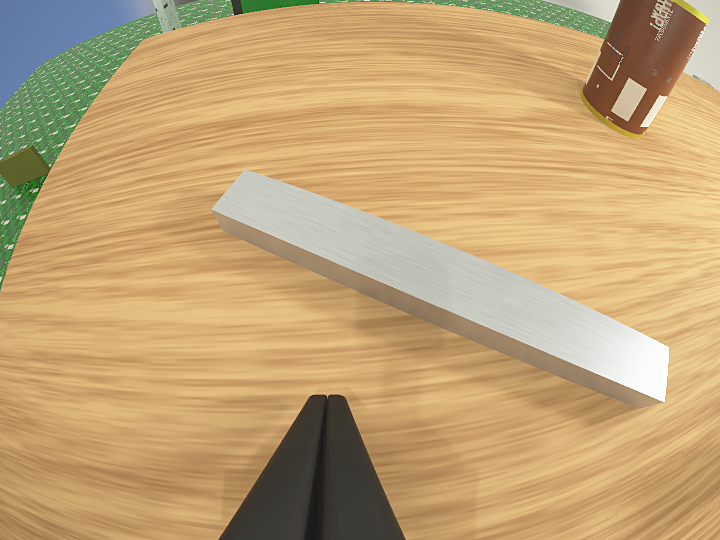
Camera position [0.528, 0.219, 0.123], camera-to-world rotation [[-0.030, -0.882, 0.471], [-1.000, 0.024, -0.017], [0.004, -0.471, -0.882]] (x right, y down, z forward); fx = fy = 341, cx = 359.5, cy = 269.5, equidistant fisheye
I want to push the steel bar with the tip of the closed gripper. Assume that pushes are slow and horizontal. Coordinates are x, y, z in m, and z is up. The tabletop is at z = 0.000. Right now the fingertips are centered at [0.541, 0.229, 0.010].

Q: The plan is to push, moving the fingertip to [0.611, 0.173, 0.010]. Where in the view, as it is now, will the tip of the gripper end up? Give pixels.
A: [461, 220]

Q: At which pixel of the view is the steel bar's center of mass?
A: [454, 290]

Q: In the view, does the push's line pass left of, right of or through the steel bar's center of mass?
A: Left of it

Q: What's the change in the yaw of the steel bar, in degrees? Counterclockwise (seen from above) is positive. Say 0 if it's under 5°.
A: -24

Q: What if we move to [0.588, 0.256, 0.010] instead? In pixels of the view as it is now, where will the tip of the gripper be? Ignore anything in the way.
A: [259, 272]

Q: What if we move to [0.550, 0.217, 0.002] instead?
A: [363, 375]
